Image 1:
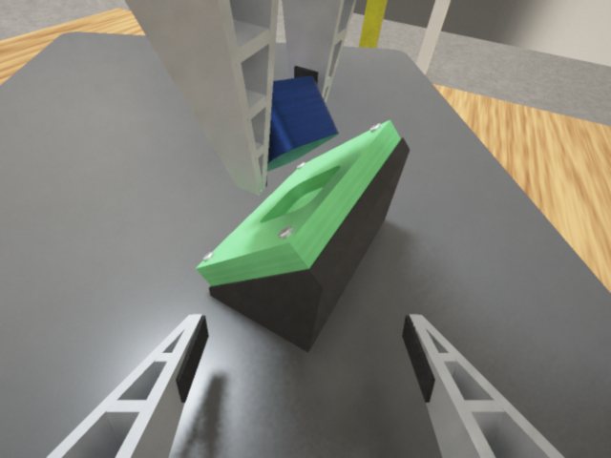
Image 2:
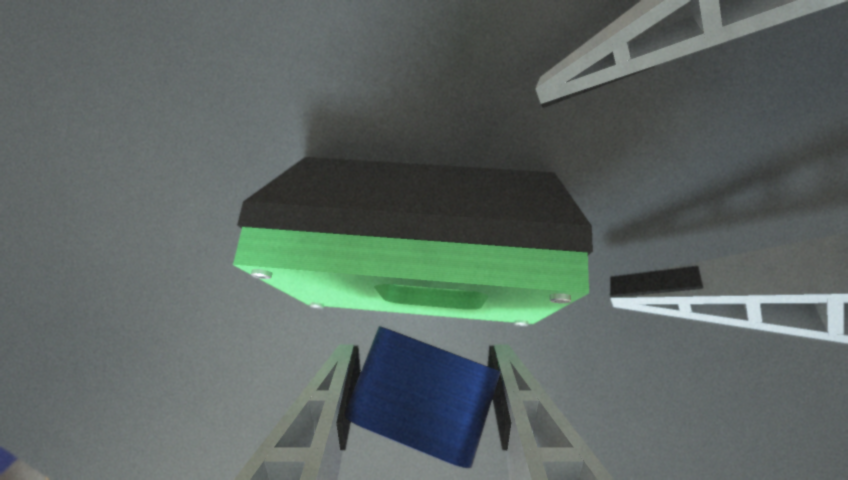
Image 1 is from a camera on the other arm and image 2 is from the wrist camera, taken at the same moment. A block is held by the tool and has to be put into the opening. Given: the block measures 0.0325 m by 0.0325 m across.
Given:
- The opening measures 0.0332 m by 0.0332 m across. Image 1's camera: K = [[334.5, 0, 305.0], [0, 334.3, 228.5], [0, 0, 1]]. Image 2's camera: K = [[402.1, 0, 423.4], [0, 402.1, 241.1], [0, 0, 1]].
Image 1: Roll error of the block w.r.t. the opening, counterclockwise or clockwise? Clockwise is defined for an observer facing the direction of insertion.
clockwise
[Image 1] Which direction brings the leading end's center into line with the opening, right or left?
left
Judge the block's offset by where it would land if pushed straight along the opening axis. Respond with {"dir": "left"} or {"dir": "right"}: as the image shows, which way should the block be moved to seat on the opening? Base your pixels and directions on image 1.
{"dir": "left"}
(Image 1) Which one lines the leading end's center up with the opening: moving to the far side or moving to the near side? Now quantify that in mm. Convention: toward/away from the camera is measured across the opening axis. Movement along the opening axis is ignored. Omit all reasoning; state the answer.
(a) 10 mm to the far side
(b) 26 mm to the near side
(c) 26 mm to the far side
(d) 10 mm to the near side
a
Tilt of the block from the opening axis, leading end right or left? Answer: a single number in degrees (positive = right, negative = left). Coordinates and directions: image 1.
-9
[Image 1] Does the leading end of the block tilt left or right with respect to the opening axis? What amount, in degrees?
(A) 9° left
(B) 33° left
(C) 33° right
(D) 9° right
A
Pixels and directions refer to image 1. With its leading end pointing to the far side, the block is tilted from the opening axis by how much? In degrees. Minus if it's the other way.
-12
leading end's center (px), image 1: (290, 157)
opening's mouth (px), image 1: (299, 194)
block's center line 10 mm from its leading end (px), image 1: (278, 133)
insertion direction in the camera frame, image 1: [0.56, 0.77, 0.30]
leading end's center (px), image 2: (437, 349)
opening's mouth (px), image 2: (431, 298)
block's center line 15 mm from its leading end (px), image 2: (418, 404)
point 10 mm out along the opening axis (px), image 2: (428, 330)
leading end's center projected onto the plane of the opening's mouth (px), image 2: (442, 292)
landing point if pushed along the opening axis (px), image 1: (313, 191)
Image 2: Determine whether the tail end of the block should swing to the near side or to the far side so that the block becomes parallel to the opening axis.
near side
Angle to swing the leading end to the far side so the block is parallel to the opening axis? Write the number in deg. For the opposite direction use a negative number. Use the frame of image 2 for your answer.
+2
